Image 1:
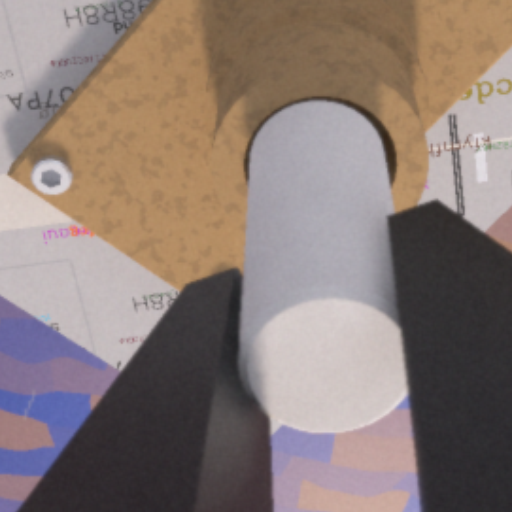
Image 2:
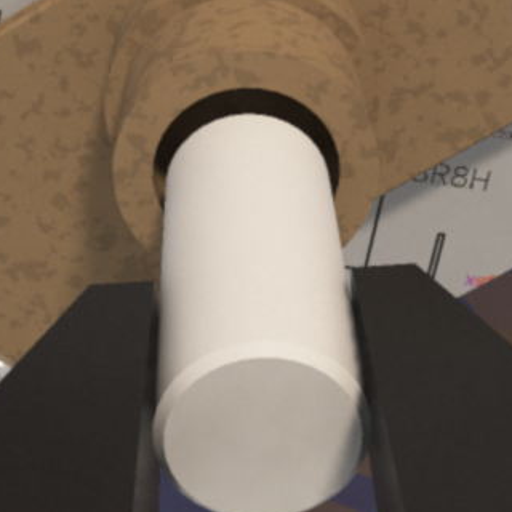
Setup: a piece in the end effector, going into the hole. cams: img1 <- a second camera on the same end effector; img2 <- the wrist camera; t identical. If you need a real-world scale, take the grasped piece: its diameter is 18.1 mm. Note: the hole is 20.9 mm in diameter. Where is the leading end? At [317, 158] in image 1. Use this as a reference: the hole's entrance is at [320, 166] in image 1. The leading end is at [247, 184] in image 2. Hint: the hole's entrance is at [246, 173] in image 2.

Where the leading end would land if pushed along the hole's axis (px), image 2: [247, 183]
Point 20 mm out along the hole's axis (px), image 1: [325, 245]
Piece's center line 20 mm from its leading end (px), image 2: [253, 280]
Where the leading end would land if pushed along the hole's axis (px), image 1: [317, 158]
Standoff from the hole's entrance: 0.2 mm
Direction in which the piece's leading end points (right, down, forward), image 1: [-0.05, -0.40, 0.92]
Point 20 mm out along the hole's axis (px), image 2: [252, 268]
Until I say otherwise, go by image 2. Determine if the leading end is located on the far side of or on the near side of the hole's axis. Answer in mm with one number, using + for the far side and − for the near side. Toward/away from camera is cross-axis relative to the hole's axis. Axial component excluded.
1.3
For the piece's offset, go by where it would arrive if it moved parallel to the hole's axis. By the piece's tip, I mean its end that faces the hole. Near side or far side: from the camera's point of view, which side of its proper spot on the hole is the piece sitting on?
Far side
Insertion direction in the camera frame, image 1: [-0.05, -0.40, 0.92]
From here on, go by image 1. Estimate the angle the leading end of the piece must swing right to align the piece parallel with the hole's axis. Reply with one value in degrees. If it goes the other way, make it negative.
0
